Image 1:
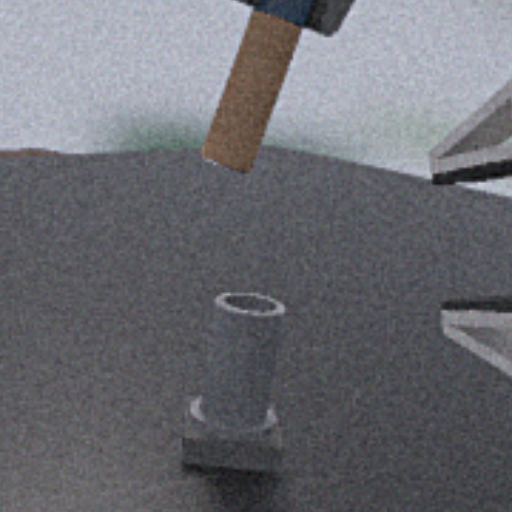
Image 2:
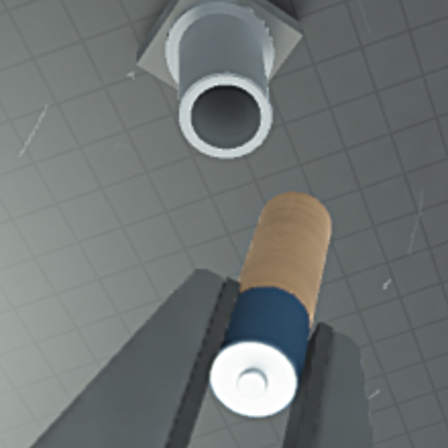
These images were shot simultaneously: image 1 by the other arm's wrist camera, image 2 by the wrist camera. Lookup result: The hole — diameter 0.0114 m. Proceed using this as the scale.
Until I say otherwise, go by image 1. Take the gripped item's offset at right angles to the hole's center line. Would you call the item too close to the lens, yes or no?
Yes
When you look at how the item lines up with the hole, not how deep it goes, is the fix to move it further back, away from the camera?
Yes
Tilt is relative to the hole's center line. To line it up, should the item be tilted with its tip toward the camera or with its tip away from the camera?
Tilt it 2° with its tip away from the camera.
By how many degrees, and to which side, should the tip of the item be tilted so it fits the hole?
13° to the right
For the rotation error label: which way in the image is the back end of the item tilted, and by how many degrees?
Right, 13°
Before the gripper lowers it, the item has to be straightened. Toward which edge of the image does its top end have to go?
Left
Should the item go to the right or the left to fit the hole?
It should go to the right.
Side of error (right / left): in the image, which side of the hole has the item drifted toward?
Left
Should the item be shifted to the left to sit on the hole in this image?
No
